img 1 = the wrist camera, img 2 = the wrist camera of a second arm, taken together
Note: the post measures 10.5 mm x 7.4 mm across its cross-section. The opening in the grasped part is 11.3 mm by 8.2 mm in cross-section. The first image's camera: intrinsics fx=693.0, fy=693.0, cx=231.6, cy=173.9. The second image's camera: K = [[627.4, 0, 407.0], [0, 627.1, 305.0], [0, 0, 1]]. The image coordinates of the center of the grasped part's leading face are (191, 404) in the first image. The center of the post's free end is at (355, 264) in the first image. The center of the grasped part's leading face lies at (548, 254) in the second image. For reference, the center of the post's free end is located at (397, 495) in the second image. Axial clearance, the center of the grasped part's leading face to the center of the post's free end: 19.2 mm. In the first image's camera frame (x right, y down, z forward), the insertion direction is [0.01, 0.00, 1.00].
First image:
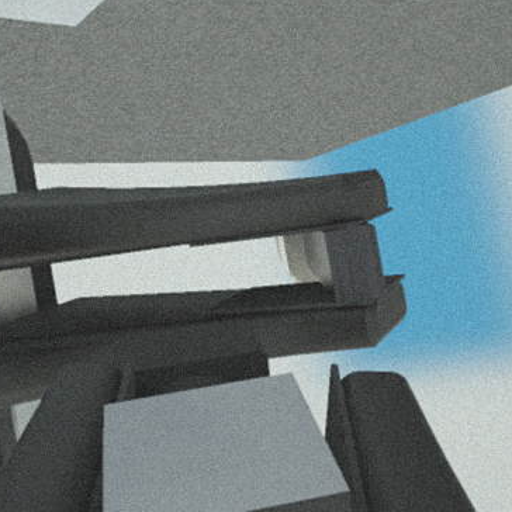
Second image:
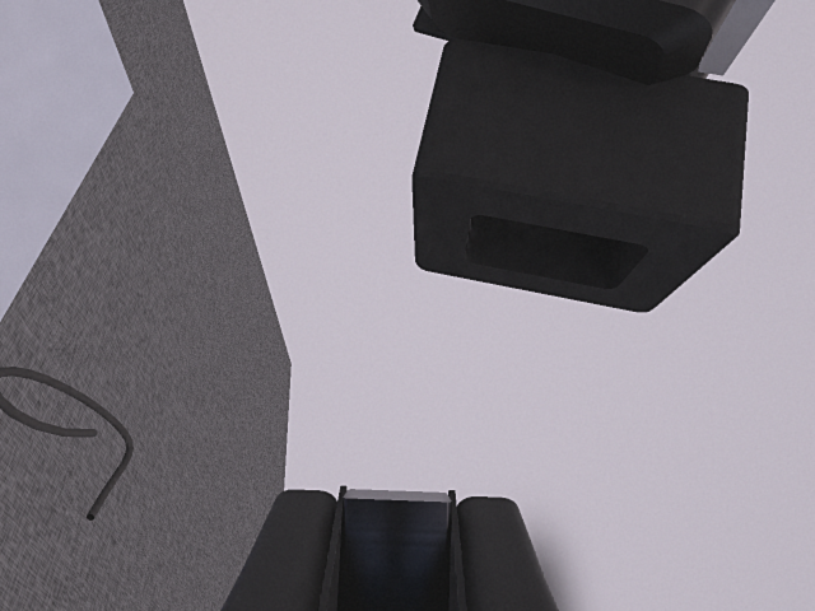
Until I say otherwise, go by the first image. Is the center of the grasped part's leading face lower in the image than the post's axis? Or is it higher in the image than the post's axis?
lower
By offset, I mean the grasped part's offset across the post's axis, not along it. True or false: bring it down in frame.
False
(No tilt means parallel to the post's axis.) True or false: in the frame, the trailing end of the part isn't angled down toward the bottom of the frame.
False
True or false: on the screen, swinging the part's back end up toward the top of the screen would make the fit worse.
False
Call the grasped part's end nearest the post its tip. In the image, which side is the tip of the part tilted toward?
Left
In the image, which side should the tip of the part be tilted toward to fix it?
Right
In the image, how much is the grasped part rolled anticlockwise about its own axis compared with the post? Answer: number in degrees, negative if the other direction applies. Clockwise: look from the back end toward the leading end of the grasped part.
-3
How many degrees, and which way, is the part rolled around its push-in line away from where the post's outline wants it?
3° clockwise.
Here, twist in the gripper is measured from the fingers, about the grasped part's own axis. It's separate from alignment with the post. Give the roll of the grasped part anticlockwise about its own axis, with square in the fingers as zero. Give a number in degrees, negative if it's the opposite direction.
+8
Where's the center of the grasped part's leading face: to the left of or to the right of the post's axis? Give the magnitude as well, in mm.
22 mm left
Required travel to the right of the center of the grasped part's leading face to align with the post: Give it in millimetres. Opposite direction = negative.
+22
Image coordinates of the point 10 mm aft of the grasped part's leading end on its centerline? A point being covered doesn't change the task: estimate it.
(200, 452)
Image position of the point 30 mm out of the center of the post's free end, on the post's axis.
(408, 302)
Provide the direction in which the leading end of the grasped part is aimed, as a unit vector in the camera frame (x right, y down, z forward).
[-0.15, -0.15, 0.98]
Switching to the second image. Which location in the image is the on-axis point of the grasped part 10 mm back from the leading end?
(568, 130)
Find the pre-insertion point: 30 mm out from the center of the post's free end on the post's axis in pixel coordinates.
(408, 210)
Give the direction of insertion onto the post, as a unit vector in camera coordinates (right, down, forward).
[-0.04, 0.98, -0.17]
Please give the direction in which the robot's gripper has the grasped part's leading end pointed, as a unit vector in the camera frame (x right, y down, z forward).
[-0.21, 0.93, -0.29]
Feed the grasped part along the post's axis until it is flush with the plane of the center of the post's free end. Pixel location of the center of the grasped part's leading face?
(548, 550)
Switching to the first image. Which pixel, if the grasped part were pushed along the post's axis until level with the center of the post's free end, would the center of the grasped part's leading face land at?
(199, 360)
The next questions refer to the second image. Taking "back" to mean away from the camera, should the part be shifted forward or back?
back
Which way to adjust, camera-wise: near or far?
Far.
